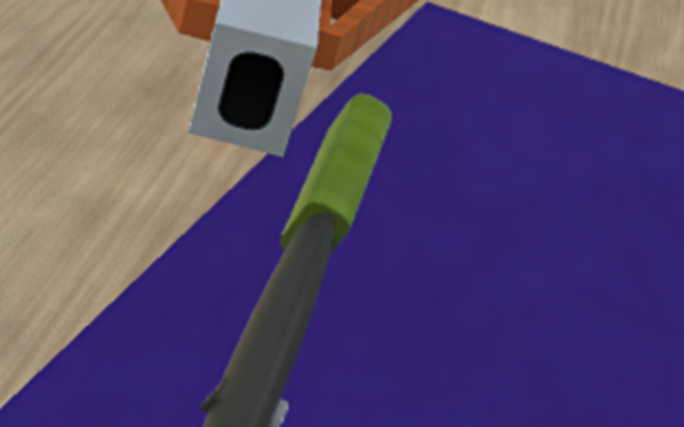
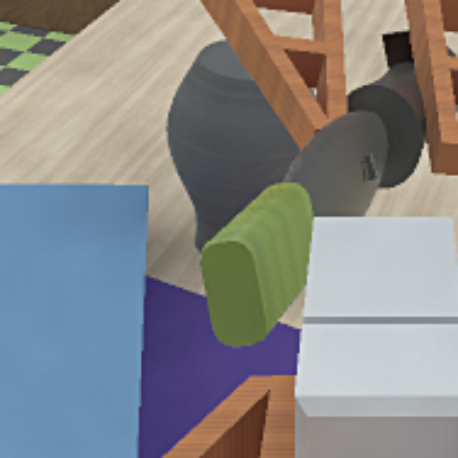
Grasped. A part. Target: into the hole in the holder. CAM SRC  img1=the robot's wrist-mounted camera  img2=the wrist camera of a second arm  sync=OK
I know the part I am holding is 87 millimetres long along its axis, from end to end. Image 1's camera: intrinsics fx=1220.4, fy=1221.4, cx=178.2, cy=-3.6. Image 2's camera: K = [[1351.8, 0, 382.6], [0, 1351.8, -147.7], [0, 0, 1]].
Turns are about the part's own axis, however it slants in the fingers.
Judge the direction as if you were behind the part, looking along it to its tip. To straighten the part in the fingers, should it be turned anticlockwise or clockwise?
Anticlockwise
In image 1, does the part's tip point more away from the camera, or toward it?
Away
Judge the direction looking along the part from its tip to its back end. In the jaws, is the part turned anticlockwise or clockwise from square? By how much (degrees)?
20.7° anticlockwise
